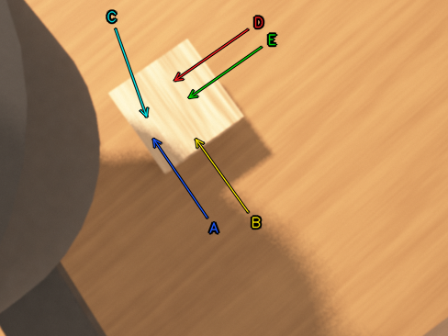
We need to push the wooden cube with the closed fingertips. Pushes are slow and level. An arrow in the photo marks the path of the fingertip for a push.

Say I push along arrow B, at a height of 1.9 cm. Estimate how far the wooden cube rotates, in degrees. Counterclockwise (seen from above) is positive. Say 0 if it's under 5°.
0

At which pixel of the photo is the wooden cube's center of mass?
(175, 111)

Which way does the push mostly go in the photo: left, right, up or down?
up

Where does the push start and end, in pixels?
From (248, 212) to (196, 139)
